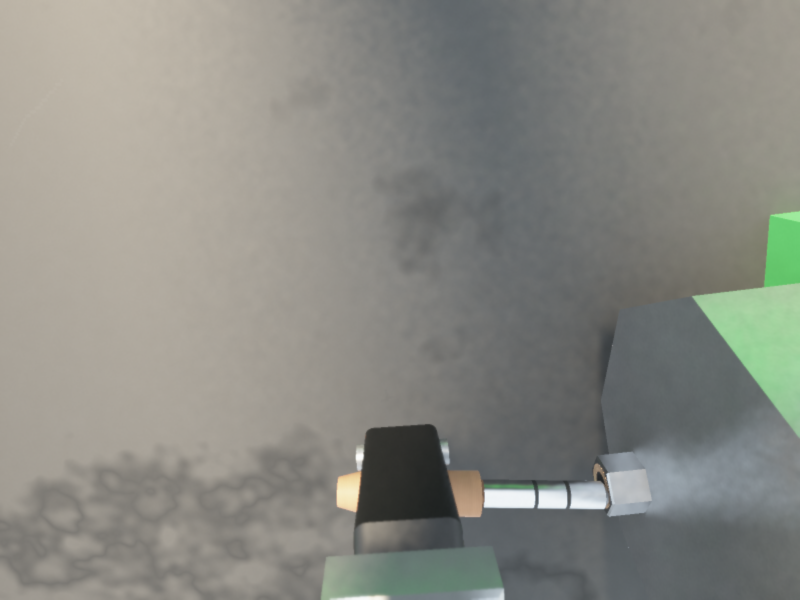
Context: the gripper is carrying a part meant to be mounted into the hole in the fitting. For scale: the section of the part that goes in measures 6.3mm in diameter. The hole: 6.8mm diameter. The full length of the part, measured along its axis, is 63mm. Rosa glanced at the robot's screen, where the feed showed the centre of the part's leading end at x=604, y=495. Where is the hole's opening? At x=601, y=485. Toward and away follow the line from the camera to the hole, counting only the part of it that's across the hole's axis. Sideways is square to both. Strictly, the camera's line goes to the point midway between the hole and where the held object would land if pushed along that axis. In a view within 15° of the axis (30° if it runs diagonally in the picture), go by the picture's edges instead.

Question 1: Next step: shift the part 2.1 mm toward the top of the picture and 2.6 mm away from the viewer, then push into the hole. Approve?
No. Tilt the part's rear end 6° toward the bottom of the picture and 5° away from the viewer, pivoting on its tip. Then make that move, and push it straight in.
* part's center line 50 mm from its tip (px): x=394, y=492
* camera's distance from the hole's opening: 14.8 cm
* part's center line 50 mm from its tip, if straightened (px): x=395, y=517
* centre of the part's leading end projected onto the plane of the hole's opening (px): x=606, y=494
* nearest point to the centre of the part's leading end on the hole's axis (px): x=599, y=486
